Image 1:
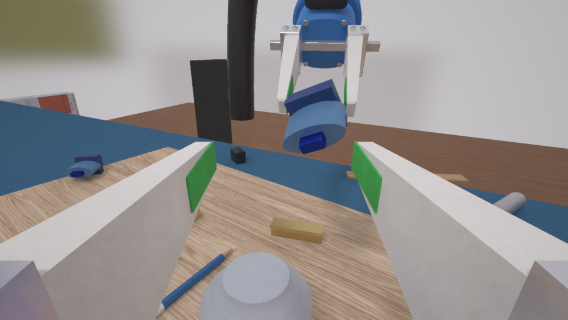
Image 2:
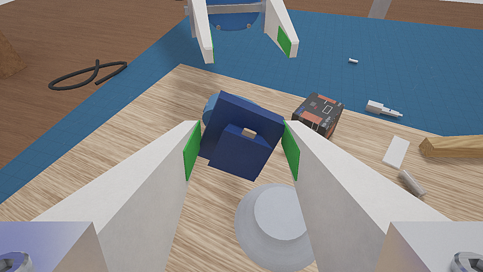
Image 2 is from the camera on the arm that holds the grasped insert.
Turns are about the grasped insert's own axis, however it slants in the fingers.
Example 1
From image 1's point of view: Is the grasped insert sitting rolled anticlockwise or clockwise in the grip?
Anticlockwise

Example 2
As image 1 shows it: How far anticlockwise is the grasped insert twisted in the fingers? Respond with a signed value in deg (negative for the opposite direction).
24

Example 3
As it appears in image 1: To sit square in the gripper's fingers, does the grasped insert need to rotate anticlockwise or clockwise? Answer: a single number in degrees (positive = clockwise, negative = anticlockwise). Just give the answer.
24

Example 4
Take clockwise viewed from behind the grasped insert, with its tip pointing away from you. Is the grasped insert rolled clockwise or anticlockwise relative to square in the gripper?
Clockwise
